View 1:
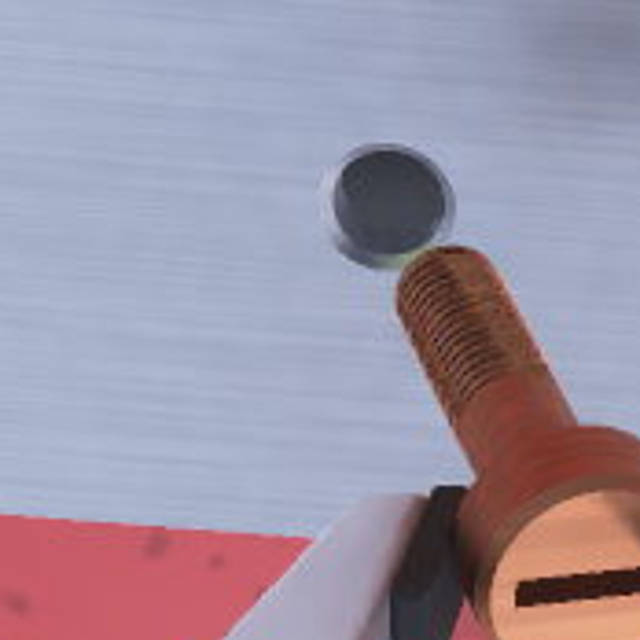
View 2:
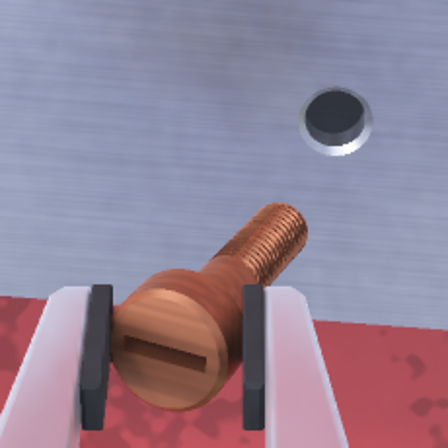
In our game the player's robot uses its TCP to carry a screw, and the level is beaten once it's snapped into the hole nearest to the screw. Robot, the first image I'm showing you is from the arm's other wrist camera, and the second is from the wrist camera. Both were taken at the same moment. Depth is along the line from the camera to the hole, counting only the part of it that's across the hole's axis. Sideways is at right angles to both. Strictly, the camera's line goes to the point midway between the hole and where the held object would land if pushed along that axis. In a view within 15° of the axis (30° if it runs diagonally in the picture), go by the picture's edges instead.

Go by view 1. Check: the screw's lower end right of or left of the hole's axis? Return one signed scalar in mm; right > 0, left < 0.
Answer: 4.9
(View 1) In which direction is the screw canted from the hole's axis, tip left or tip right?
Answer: left
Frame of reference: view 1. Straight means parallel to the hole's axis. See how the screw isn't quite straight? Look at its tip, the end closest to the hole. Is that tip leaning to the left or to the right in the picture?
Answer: Left
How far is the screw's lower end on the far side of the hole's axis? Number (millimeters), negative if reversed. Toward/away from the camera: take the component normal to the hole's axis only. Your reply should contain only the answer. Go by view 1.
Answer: -5.2
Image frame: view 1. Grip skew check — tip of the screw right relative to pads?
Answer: no
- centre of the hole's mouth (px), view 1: (386, 207)
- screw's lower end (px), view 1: (446, 290)
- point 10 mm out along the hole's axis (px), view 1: (360, 271)
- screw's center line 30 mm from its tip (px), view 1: (592, 578)
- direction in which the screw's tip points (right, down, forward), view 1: [-0.35, -0.38, 0.86]
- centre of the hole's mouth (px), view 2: (335, 121)
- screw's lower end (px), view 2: (281, 228)
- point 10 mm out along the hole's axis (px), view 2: (340, 159)
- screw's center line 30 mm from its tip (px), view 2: (167, 350)
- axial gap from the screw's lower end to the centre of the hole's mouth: 20.0 mm
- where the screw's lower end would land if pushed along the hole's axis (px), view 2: (278, 145)
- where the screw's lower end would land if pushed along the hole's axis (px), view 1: (490, 161)
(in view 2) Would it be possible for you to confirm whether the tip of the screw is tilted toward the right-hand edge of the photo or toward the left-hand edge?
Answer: It is tilted toward the right-hand edge.
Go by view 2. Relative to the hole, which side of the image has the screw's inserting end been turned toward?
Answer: Right
